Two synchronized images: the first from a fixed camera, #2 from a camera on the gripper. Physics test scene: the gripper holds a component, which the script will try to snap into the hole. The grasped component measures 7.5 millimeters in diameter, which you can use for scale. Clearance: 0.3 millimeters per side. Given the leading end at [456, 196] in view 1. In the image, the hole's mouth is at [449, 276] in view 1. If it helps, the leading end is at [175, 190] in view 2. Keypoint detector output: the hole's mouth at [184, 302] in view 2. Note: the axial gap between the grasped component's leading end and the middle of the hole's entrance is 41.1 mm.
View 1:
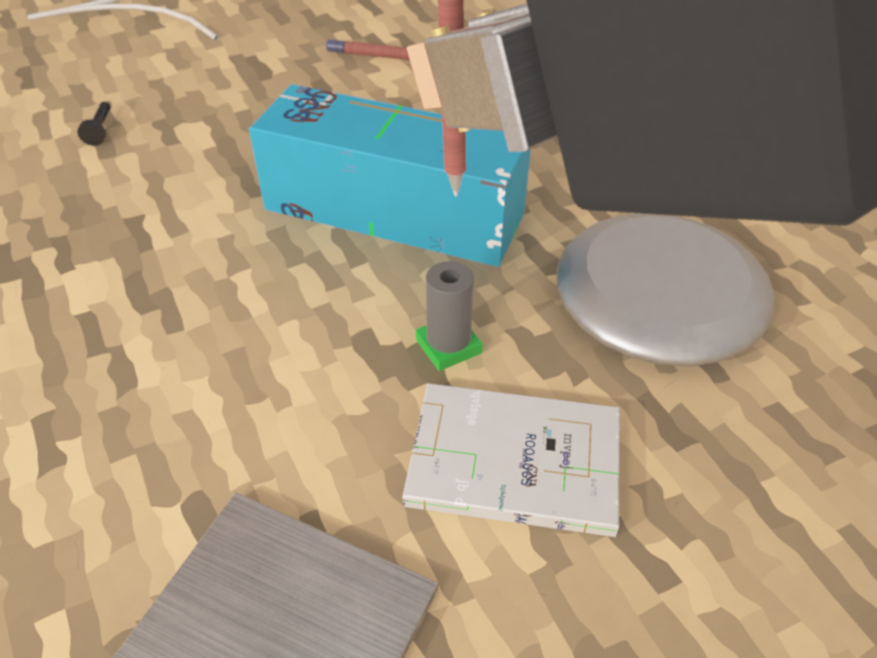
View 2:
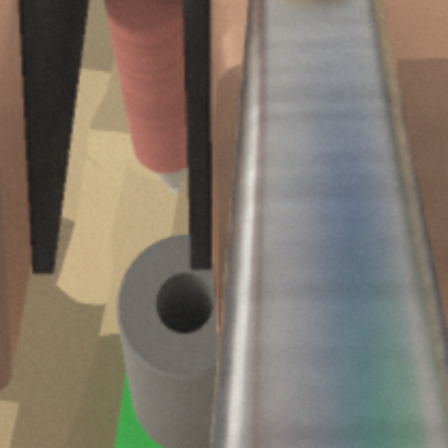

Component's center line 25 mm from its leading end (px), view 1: [454, 135]
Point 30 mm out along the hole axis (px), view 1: [450, 216]
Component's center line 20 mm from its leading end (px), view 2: [161, 99]
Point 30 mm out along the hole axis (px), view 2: [178, 208]
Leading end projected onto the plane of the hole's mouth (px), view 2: [184, 324]
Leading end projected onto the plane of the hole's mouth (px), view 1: [454, 280]
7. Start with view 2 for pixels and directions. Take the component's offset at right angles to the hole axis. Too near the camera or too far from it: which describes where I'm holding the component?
Too near the camera.
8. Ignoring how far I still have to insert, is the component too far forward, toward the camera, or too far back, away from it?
It's too far forward.
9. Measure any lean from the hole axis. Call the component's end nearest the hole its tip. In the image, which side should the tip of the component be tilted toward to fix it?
Left
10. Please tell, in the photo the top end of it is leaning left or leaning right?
left
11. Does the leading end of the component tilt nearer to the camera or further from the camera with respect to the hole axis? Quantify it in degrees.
1° nearer
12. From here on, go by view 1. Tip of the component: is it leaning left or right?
Right.
